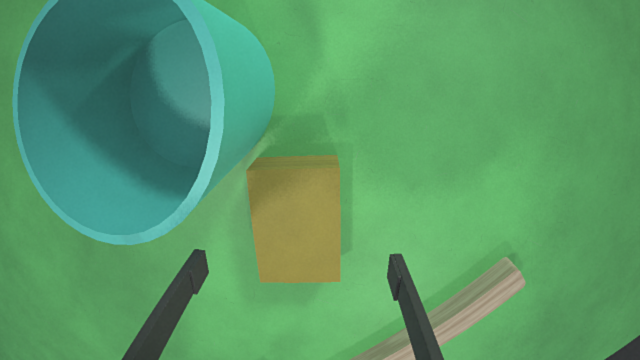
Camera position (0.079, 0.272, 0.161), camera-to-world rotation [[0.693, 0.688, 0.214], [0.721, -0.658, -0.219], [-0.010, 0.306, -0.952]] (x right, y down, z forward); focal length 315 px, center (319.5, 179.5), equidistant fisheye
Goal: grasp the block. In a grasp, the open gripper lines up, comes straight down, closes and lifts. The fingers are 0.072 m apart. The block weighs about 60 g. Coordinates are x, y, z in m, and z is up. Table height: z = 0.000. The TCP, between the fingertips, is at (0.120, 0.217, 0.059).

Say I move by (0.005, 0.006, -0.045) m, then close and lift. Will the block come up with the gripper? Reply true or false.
true

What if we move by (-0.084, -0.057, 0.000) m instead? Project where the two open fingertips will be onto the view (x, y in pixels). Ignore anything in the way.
(35, 205) and (140, 213)

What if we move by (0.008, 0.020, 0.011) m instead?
(245, 261) and (446, 260)
